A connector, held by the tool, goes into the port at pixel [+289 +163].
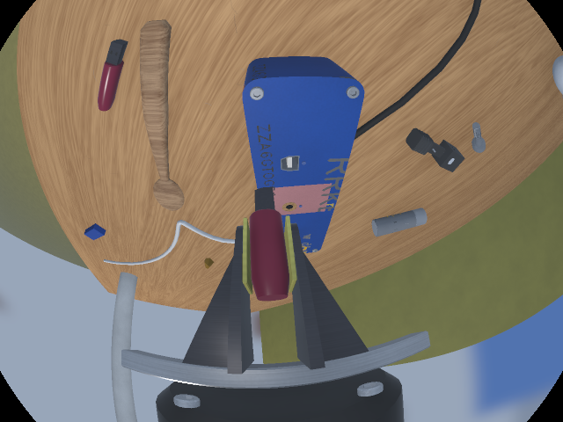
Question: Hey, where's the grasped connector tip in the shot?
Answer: (263, 193)

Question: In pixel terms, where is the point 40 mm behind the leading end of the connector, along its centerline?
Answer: (271, 290)

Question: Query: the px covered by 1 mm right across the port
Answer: 2.1

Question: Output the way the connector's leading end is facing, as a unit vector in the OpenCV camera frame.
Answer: [-0.11, -0.79, 0.61]

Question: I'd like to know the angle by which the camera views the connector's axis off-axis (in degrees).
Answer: 47.3°

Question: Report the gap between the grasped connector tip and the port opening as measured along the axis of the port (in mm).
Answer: 17.4 mm

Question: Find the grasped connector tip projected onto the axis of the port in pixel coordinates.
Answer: (294, 191)

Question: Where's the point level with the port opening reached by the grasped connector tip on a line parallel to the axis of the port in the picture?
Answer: (262, 165)

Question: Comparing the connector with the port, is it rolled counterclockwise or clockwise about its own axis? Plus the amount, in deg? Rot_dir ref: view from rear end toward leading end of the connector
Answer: Clockwise, 3.3°

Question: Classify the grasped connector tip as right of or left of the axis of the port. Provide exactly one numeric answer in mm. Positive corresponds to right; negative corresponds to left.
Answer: -12.9

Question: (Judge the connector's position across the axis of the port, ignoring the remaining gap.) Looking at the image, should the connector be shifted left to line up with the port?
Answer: No

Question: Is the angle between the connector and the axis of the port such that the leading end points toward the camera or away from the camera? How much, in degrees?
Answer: Away, 2.5°

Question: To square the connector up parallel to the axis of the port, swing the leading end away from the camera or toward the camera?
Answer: Toward
